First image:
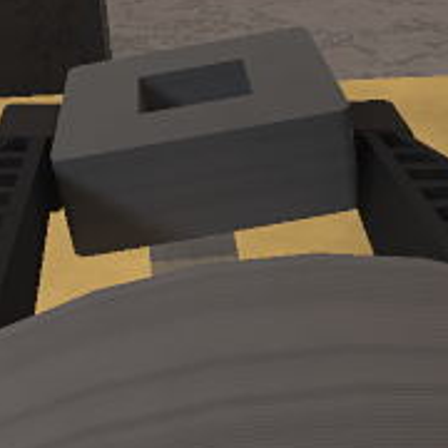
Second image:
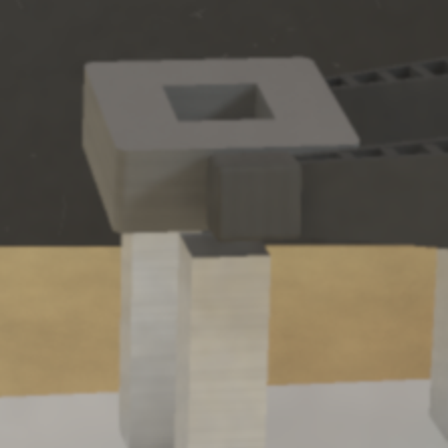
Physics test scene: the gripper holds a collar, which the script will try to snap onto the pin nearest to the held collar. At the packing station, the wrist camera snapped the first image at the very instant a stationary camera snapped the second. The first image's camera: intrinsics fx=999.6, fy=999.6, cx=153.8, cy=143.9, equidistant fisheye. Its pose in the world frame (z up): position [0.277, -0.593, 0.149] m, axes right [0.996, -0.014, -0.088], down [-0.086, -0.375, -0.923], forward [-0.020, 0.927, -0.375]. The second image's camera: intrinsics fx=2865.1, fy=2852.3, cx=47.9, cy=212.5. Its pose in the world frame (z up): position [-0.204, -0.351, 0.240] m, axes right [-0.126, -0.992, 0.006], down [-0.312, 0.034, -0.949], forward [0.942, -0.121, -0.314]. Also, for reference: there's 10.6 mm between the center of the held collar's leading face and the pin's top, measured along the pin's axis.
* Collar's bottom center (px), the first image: [209, 174]
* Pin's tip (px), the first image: [192, 238]
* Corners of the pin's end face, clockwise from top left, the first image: [149, 222], [231, 215], [238, 254], [150, 262]
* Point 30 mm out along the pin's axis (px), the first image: [178, 66]
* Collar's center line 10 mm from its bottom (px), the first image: [199, 118]
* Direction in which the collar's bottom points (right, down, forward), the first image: [0.18, 0.91, 0.38]
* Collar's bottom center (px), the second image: [214, 183]
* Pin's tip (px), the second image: [224, 244]
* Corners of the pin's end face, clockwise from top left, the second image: [178, 233], [255, 230], [270, 255], [192, 258]
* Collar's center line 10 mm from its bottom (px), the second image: [216, 132]
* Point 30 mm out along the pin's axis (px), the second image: [228, 85]
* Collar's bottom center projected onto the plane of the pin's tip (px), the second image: [212, 238]
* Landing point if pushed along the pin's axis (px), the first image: [213, 232]
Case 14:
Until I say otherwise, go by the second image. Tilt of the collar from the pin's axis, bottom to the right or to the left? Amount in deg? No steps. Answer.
1.4° left
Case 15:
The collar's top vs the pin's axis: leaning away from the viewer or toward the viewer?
Toward
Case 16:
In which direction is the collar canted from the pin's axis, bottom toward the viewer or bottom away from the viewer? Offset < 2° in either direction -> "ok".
Away
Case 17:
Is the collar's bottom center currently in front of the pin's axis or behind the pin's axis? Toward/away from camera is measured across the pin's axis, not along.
Behind
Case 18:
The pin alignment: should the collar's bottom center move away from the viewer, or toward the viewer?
Toward
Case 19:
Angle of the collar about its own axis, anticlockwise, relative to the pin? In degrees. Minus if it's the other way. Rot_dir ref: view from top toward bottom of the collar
0.0
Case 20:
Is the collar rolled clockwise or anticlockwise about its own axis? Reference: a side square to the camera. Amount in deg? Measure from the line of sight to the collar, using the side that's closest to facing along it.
11.3° anticlockwise
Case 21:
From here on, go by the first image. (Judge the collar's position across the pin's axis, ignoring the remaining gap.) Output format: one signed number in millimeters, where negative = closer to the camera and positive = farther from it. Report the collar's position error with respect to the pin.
1.6
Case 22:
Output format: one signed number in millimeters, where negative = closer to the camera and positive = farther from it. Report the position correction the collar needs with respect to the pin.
-1.6
